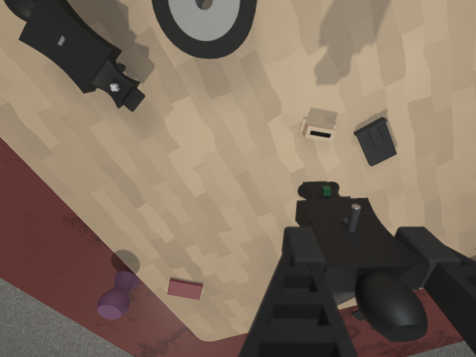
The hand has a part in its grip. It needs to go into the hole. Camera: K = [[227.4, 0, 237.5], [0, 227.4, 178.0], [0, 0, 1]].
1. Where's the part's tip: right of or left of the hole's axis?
left
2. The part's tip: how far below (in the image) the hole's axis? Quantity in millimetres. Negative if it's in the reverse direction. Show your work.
Tip at (314, 183), hole at (320, 134)
Gap along the axis ≈ 34.0 mm
Pushed straight in, it lands at (299, 157)
Its miss has a component of 23.9 px down in the image
Scale that way ≈ 1.53 px/mm
Offset = 23.9 / 1.53 = 15.6 mm
Answer: 15.6
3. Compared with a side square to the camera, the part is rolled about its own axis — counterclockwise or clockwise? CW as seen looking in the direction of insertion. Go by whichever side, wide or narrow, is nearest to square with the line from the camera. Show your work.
Across its tip, its midline runs from (302, 183) to (325, 182)
Square to the camera, that would run from (304, 188) to (325, 177)
So it's rolled about 32° clockwise
Answer: clockwise
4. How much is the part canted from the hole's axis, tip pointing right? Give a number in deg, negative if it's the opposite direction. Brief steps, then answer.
Tip at (314, 183)
50 mm back along its center line: (361, 259)
If it were straight, that would be at (357, 259)
The difference has a component of 3.4 px right
At about 3.18 px/mm, that's 3.4 / 3.18 = 1.1 mm
Its back end leans asin(1.1 / 50) = 1° that way, so its tip points left
Answer: -1
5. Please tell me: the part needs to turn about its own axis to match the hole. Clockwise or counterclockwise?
clockwise
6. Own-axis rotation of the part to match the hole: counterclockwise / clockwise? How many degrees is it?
clockwise, 12°
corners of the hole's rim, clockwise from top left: (310, 130), (331, 133), (329, 138), (309, 134)
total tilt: 1°
